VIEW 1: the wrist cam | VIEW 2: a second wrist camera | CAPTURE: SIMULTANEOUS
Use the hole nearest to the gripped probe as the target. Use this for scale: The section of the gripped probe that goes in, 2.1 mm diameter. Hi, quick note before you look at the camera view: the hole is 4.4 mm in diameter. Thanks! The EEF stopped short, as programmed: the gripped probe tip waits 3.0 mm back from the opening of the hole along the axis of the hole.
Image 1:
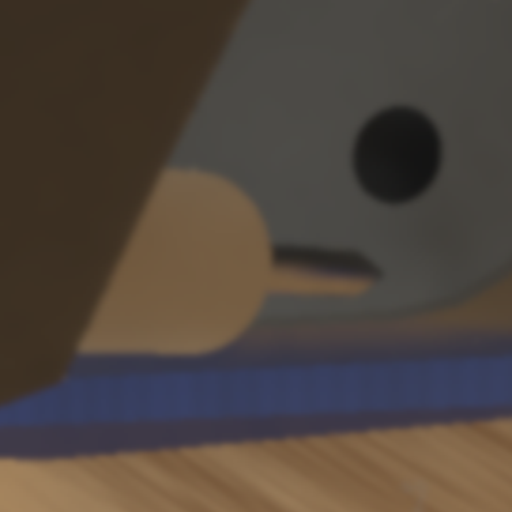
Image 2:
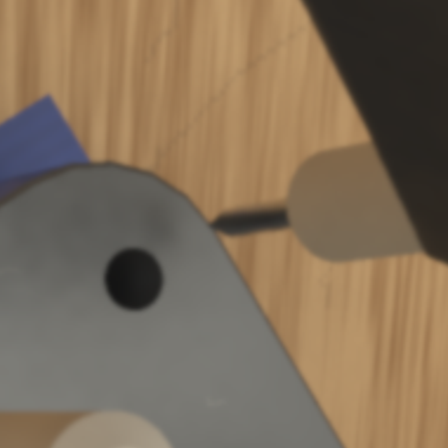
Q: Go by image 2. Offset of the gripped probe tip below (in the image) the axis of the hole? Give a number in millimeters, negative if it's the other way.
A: -3
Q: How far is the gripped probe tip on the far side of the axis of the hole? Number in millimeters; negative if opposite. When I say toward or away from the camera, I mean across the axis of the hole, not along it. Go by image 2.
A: 5
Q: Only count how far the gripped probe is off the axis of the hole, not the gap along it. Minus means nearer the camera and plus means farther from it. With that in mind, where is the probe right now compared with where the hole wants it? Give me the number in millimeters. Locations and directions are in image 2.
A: +5 mm
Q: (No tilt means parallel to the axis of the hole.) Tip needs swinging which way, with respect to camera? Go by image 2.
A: Away from the camera.
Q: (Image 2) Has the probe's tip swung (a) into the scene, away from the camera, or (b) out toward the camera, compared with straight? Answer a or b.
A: b
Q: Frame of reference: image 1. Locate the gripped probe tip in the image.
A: (381, 274)
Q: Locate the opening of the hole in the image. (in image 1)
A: (397, 154)
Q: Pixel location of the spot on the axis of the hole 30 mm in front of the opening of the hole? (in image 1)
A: (52, 60)
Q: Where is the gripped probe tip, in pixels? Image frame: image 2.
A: (210, 225)
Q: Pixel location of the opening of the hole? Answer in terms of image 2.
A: (134, 279)
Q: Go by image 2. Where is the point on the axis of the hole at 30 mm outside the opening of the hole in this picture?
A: (337, 253)
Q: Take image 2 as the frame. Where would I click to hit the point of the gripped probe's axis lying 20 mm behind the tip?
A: (366, 201)
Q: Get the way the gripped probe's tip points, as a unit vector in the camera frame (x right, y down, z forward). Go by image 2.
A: [-0.60, 0.05, 0.80]
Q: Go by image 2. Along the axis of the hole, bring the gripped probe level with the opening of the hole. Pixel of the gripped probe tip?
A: (192, 228)
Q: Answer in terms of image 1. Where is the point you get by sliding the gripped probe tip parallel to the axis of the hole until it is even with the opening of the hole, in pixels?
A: (411, 281)
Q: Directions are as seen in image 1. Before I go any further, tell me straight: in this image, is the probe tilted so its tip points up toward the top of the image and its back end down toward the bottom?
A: Yes
